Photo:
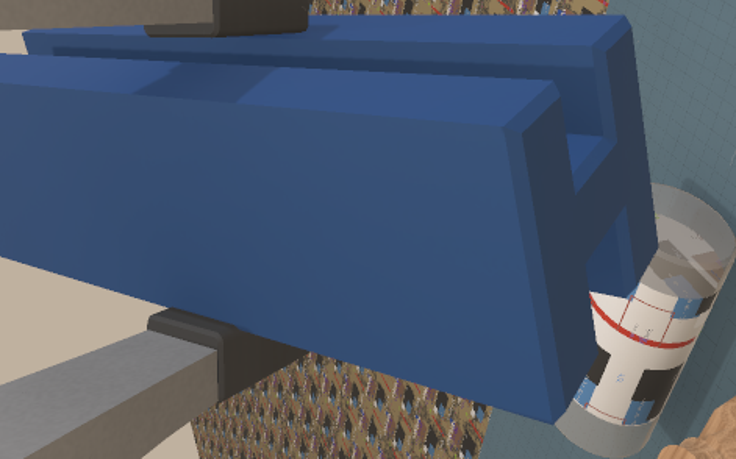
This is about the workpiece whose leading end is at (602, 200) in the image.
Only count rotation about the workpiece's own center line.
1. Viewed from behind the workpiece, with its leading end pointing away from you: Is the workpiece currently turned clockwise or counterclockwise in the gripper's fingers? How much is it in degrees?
17.0° clockwise
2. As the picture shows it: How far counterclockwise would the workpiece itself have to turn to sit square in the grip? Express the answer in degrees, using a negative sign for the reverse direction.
-17.0
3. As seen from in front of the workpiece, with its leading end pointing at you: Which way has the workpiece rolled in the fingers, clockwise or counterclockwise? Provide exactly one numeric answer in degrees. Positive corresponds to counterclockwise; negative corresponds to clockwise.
17.0
